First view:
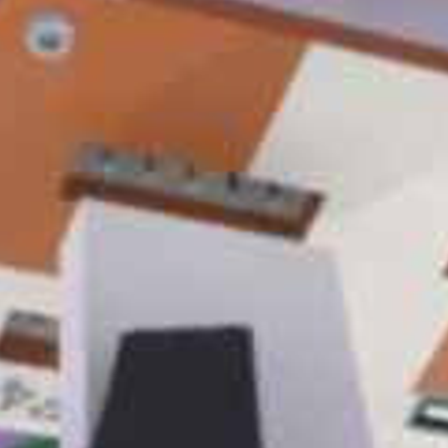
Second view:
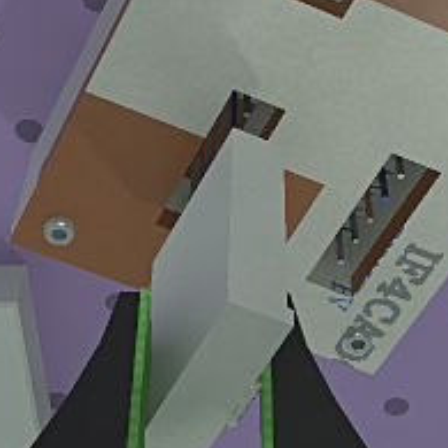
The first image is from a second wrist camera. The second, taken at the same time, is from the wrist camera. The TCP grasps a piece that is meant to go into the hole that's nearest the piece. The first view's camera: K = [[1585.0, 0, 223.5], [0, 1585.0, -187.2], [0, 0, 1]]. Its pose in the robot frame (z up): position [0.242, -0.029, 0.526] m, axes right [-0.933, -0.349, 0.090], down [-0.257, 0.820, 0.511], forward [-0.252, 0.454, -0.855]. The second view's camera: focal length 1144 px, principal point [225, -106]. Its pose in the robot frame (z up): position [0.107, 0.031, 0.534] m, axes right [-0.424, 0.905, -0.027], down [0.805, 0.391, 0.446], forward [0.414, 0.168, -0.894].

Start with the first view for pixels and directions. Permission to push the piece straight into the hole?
Yes. It's lined up and straight, so slide it straight in.

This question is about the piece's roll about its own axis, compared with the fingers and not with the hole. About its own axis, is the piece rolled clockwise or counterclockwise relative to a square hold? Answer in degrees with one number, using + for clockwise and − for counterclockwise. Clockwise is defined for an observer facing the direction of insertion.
+25
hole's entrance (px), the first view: [193, 196]
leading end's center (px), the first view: [197, 247]
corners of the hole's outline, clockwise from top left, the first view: [80, 141], [328, 194], [300, 248], [56, 198]
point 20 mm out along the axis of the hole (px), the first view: [211, 368]
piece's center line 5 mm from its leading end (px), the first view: [201, 290]
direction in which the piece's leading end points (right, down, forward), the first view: [-0.09, -0.51, 0.85]
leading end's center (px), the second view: [216, 204]
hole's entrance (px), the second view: [218, 169]
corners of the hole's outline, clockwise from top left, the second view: [233, 89], [286, 110], [204, 242], [155, 224]
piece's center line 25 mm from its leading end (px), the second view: [208, 367]
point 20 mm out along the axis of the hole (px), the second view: [213, 284]
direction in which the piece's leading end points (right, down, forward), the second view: [0.03, -0.45, 0.89]
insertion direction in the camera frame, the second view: [0.03, -0.45, 0.89]
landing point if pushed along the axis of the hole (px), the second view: [218, 169]
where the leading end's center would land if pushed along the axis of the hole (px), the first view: [192, 195]
